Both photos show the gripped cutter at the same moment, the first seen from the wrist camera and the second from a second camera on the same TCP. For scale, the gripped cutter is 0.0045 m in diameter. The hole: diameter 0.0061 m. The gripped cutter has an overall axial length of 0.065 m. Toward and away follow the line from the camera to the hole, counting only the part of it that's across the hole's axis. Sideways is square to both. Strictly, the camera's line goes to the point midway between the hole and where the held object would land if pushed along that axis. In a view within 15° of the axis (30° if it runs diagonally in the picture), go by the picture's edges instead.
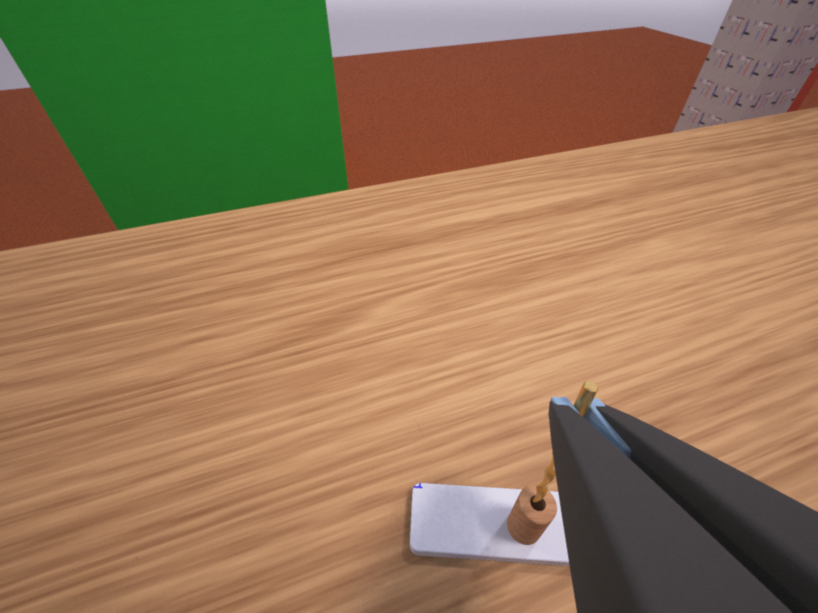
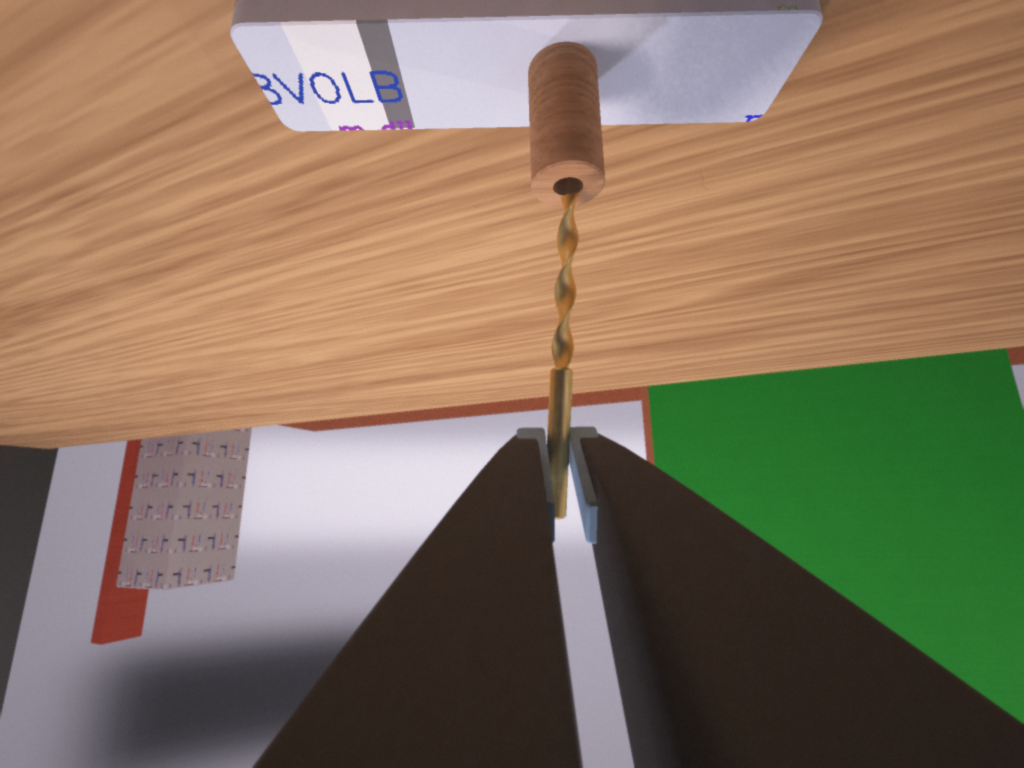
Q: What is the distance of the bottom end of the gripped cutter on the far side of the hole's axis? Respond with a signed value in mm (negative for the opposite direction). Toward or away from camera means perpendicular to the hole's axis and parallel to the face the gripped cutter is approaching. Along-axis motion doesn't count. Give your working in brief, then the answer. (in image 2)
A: Image 2: leading end at (569, 196), hole at (568, 186)
Image 1: leading end at (537, 498), hole at (537, 503)
Let g be the gap along the axis, d the offset away from image 2's camera, and s the offset to the right in image 2
s ≈ 0.3 mm
In image 2 it looks 1.8 mm out along the axis: 0.82 g + 0.58 d = 1.8
In image 1 it looks -1.0 mm across the axis (right is positive): -0.71 d - 0.71 s = -1.0
Solving: g = 1.4 mm, d = 1.1 mm
So: 1.1
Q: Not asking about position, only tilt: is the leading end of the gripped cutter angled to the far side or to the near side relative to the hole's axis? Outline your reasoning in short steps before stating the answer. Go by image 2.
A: If it were straight, the gripped cutter would be seen about 56° from end-on
It's seen about 65° from end-on
Its back end leans 65 - 56 = 9° to the far side, so its leading end points to the near side
So: Near side
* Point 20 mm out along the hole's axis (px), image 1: (549, 483)
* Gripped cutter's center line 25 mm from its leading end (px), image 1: (554, 461)
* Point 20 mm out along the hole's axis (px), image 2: (572, 276)
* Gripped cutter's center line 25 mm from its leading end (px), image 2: (564, 316)
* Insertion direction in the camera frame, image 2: [-0.01, -0.97, 0.26]
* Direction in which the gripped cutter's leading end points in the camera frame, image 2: [0.06, -0.99, 0.09]
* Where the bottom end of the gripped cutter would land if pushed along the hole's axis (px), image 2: (569, 190)
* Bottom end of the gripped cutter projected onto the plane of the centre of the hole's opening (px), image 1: (536, 500)
